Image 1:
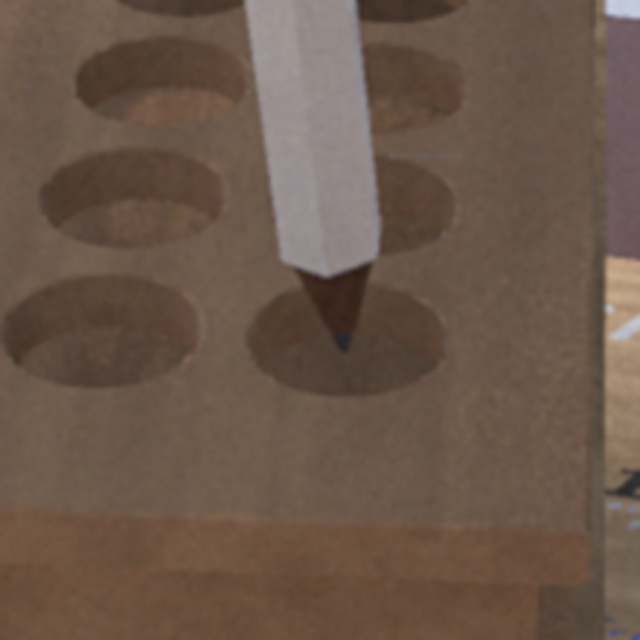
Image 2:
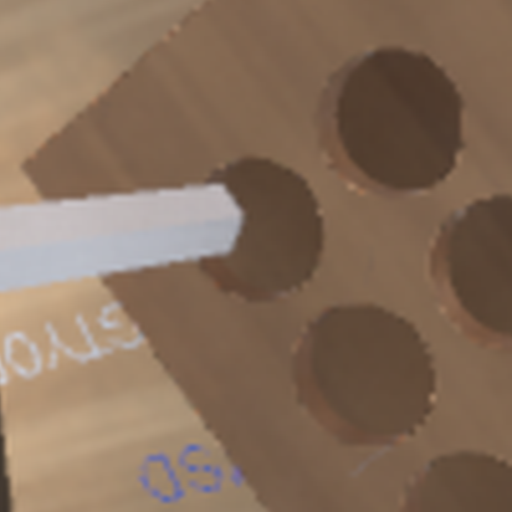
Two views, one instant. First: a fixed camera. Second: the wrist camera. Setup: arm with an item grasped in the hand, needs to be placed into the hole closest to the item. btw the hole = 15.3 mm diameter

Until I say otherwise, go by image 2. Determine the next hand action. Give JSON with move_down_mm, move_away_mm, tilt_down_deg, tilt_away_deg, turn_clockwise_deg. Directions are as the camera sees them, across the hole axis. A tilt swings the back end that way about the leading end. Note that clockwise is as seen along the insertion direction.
{"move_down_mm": 1.9, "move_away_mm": -0.5, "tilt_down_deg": 4, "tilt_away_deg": 4, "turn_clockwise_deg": 0}

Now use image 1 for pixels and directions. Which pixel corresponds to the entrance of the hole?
[348, 336]

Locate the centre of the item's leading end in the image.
[344, 349]

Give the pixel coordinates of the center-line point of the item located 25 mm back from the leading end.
[309, 70]

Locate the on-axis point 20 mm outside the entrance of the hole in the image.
[345, 109]

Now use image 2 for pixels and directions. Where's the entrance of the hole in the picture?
[254, 230]

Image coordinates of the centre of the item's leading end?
[243, 214]

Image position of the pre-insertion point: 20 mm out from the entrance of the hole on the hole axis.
[173, 260]

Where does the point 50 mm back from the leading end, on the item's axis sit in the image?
[28, 245]

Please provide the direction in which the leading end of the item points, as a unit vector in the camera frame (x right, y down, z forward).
[0.55, -0.06, 0.83]

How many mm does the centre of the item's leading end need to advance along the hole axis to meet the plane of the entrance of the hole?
0.2 mm

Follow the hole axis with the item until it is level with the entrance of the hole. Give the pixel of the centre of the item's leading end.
[244, 214]

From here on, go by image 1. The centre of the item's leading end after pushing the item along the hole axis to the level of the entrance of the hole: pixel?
[344, 351]

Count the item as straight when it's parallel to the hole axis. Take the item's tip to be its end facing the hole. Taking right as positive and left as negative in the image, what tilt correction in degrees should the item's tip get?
-5.1°
